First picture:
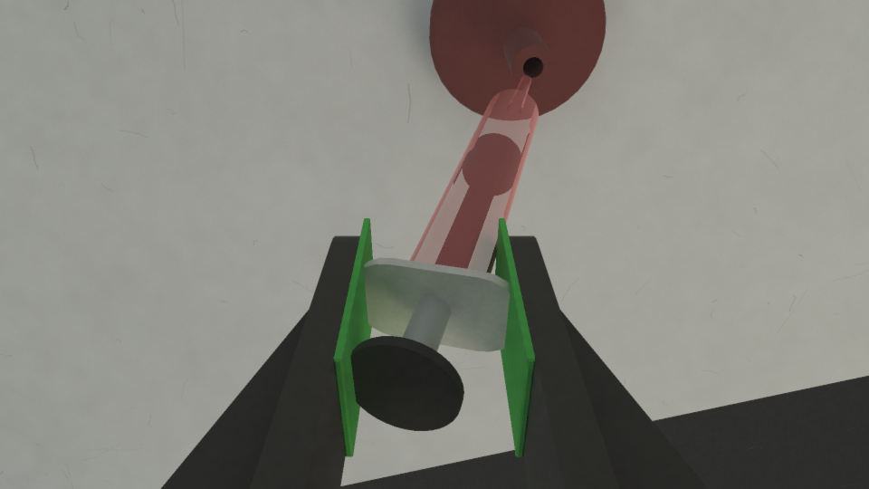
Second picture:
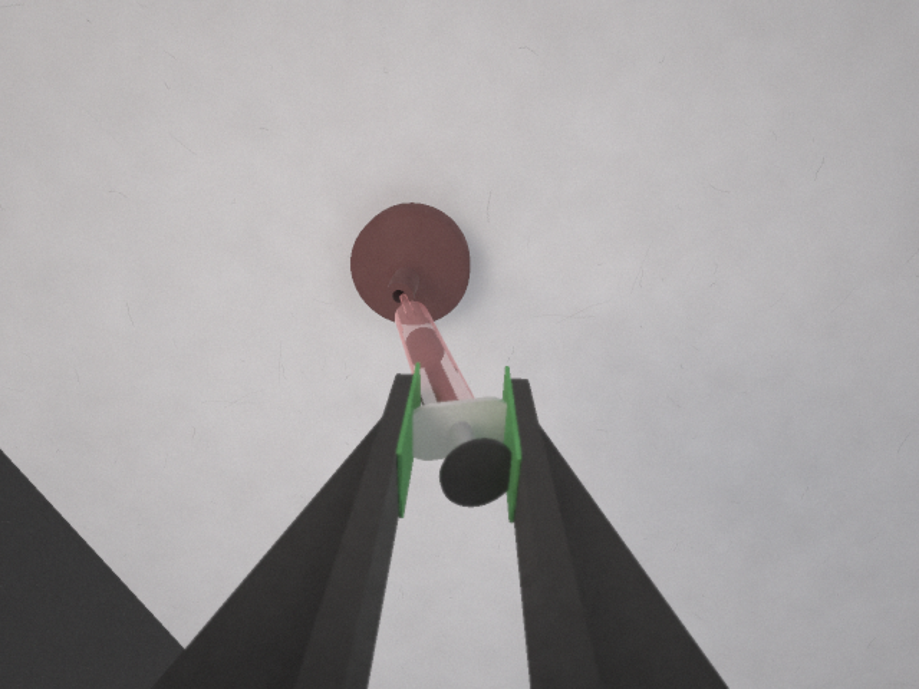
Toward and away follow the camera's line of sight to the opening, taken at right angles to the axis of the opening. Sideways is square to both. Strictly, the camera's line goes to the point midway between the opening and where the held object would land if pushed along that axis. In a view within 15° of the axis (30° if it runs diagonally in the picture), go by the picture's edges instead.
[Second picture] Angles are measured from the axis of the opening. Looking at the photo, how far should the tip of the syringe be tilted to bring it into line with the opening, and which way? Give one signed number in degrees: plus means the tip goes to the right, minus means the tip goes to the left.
13°
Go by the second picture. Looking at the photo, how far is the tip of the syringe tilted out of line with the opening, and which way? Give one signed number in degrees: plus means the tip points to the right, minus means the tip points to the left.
-13°
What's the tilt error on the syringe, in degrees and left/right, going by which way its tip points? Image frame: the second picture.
13° left
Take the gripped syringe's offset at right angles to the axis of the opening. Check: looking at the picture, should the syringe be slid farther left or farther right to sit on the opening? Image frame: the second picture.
Farther left
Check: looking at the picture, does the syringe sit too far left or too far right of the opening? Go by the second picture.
Too far right
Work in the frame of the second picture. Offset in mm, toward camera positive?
2.7 mm
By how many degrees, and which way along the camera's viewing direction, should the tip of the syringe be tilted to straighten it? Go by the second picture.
8° toward the camera
